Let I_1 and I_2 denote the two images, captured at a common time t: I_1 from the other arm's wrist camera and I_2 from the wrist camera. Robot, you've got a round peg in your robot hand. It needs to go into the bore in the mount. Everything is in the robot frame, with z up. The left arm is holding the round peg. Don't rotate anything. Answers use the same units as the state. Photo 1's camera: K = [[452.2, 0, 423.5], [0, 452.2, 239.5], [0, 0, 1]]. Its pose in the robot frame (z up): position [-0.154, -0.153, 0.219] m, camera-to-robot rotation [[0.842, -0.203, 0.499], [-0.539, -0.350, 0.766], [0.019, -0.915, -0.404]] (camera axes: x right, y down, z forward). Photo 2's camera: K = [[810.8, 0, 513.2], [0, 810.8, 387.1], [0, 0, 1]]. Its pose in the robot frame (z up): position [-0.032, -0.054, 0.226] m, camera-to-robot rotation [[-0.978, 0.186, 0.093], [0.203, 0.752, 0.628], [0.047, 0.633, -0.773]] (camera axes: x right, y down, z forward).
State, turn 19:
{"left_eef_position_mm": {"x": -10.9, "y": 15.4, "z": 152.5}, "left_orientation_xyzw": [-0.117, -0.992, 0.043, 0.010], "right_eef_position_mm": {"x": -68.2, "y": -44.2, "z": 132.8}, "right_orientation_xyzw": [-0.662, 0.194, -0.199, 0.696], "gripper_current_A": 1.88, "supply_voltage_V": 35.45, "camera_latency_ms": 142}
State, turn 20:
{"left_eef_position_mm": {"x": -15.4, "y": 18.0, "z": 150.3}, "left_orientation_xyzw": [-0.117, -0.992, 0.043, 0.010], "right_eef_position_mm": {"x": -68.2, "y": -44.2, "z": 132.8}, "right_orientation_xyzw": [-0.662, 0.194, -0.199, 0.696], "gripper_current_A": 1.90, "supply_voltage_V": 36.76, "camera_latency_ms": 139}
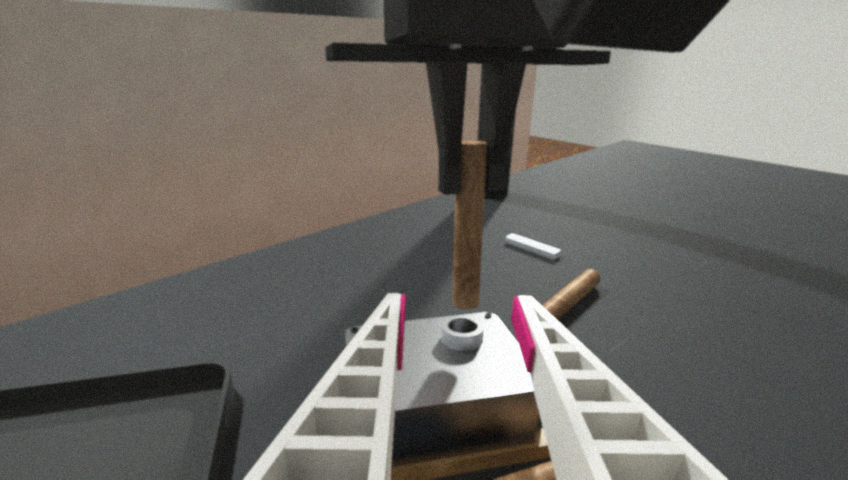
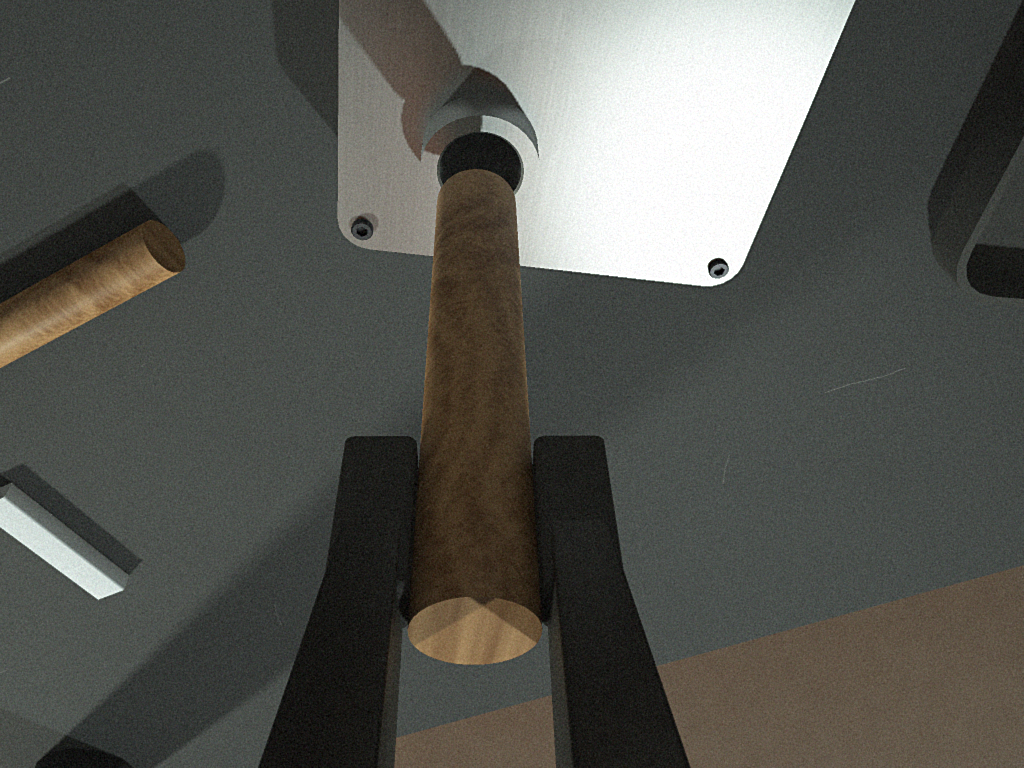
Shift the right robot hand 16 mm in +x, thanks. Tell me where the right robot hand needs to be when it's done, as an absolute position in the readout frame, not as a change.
{"x": -52.2, "y": -44.2, "z": 132.8}
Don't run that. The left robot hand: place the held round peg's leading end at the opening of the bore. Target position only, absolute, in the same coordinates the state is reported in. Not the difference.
{"x": -16.3, "y": 18.2, "z": 136.0}
